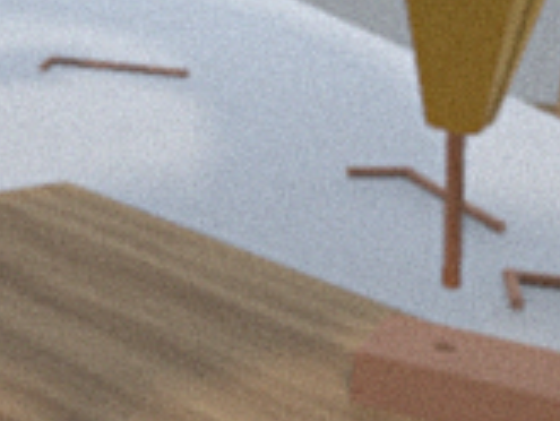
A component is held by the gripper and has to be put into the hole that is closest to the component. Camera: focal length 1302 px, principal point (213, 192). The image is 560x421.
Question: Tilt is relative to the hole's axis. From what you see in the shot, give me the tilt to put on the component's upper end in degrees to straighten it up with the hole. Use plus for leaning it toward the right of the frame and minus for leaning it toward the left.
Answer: 6°
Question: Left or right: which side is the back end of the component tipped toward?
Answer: Left
